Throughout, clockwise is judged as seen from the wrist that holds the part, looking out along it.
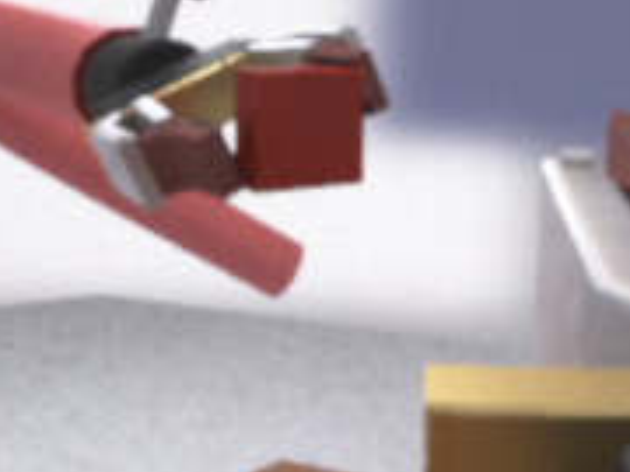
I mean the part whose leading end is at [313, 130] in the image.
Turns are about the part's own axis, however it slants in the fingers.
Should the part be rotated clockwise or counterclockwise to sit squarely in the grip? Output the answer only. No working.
clockwise
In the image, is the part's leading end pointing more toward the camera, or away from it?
toward
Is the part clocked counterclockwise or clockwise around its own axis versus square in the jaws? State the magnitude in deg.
24 degrees counterclockwise
